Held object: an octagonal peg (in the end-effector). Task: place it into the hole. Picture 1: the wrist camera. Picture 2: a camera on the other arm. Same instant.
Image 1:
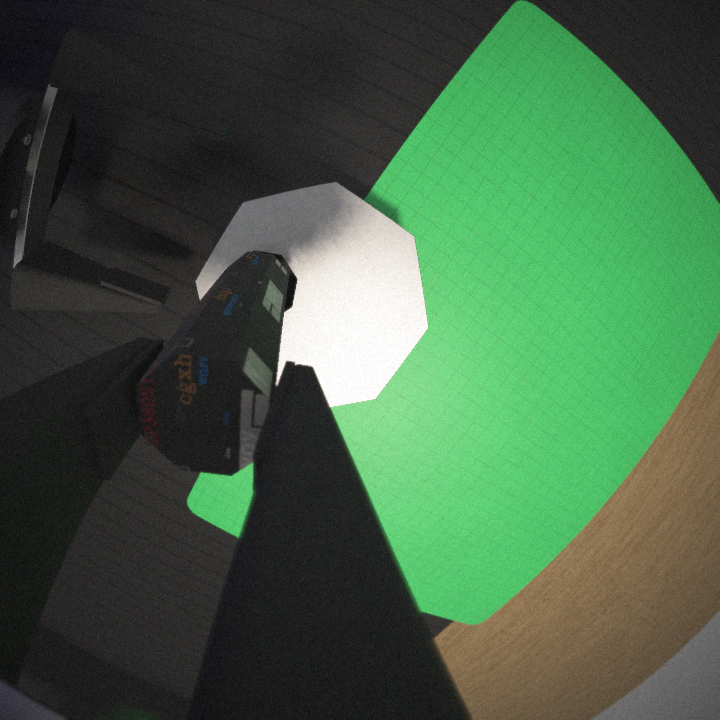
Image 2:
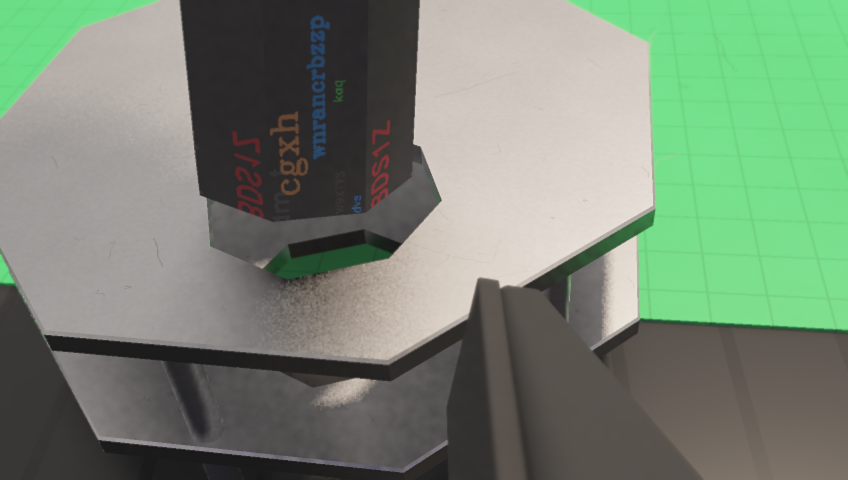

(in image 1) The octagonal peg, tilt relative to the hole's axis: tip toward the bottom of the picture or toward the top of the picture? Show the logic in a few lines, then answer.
Tip at (256, 283)
50 mm back along its center line: (241, 319)
If it were straight, that would be at (225, 295)
The difference has a component of 24.5 px toward the bottom of the picture
At about 2.85 px/mm, that's 24.5 / 2.85 = 8.6 mm
Its tail end leans asin(8.6 / 50) = 10° that way, so its tip points toward the top of the picture
So: Up

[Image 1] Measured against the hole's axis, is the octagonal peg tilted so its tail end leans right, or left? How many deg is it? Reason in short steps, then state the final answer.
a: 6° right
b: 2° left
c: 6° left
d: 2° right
Tip at (256, 283)
50 mm back along its center line: (241, 319)
If it were straight, that would be at (225, 295)
The difference has a component of 14.2 px right
At about 2.72 px/mm, that's 14.2 / 2.72 = 5.2 mm
Its tail end leans asin(5.2 / 50) = 6° that way, so its tip points left
So: a

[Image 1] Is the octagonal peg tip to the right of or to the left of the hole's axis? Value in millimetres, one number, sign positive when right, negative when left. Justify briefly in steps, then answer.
Tip at (256, 283), hole at (261, 286)
Gap along the axis ≈ 6.6 mm
Pushed straight in, it lands at (259, 282)
Its miss has a component of 1.5 px left
Scale that way ≈ 1.99 px/mm
Offset = 1.5 / 1.99 = 0.8 mm
So: -0.8

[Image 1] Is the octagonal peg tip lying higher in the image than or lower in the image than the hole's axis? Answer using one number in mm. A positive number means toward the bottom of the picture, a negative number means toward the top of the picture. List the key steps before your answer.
Tip at (256, 283), hole at (261, 286)
Gap along the axis ≈ 6.6 mm
Pushed straight in, it lands at (259, 282)
Its miss has a component of 4.5 px toward the top of the picture
Scale that way ≈ 2.04 px/mm
Offset = 4.5 / 2.04 = 2.2 mm
So: -2.2
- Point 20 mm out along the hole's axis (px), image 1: (251, 290)
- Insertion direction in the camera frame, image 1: [-0.04, -0.28, 0.96]
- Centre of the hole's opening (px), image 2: (321, 193)
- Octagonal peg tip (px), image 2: (302, 165)
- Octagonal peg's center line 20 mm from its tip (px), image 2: (298, 30)
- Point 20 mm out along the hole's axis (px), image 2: (300, 78)
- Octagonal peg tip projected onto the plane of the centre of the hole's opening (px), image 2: (309, 201)
